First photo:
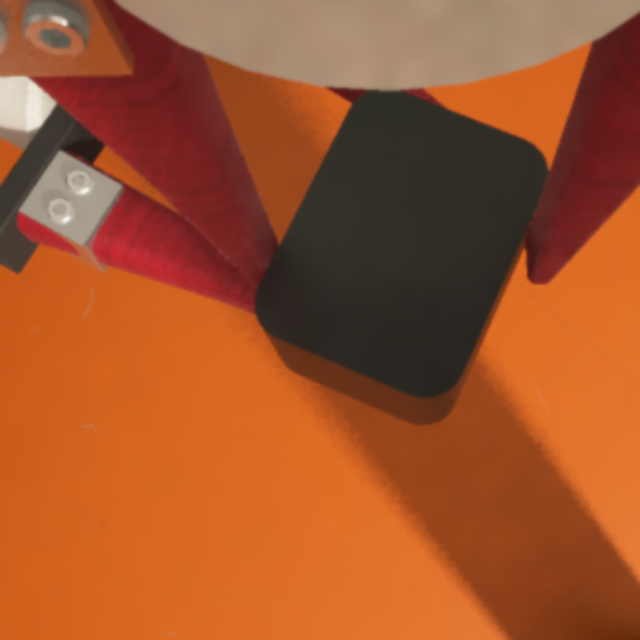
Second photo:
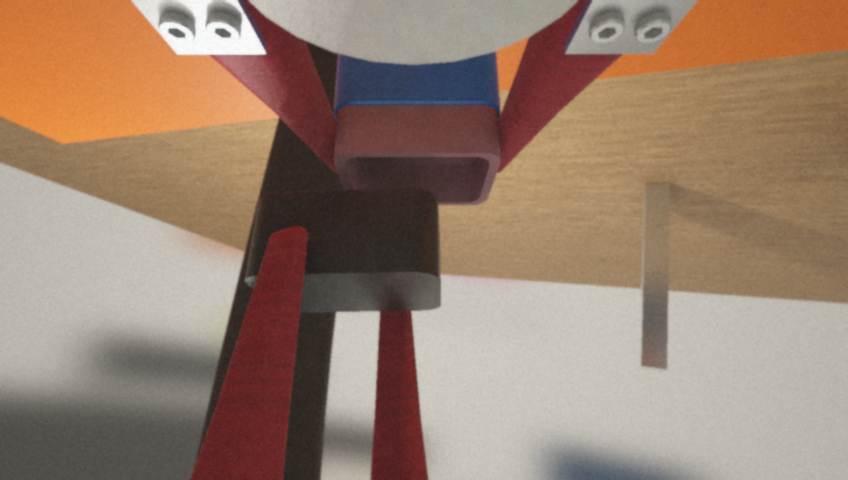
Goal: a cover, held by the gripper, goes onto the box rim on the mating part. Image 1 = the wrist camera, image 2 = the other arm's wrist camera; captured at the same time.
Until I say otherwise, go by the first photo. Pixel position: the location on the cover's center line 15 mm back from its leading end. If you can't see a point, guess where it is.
(404, 259)
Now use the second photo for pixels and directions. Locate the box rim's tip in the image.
(417, 182)
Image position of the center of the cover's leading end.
(356, 221)
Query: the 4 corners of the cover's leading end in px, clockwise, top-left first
(250, 192), (437, 186), (440, 243), (296, 246)
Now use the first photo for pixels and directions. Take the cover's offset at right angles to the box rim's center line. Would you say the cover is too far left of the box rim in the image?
Yes
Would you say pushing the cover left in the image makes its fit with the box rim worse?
Yes
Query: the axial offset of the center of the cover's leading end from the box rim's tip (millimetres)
12.9
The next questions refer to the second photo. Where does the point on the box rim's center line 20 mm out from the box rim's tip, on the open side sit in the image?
(417, 236)
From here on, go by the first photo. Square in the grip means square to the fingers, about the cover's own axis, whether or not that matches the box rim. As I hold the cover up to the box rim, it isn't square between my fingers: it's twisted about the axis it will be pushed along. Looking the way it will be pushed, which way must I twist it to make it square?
Counterclockwise
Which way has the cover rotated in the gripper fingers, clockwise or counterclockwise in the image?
Clockwise
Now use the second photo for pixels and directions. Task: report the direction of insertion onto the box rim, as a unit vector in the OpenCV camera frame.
[0.00, -0.95, 0.33]
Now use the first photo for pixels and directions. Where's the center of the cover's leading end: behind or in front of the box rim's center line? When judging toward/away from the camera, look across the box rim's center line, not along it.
in front
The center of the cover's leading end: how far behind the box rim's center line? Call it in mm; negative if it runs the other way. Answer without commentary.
-20.9
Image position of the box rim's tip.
(428, 226)
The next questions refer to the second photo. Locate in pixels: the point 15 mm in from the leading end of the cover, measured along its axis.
(353, 262)
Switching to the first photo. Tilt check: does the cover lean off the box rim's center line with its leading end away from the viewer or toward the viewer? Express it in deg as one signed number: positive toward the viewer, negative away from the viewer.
1
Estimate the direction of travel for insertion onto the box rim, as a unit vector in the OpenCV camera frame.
[-0.06, 0.18, 0.98]
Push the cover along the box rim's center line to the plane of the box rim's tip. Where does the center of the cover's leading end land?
(402, 304)
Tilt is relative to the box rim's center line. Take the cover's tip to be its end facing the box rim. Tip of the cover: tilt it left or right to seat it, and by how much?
Left by 4°
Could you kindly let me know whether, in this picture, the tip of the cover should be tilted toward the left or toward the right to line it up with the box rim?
The tip should be tilted toward the left.
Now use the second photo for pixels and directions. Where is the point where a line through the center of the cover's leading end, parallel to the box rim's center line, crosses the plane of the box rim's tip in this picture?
(358, 187)
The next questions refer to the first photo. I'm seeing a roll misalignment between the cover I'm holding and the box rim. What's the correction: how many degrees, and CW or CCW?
4° CW
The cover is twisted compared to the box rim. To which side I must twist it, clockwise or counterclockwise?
Clockwise
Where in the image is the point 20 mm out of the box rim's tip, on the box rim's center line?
(436, 188)
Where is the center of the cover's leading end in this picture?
(405, 286)
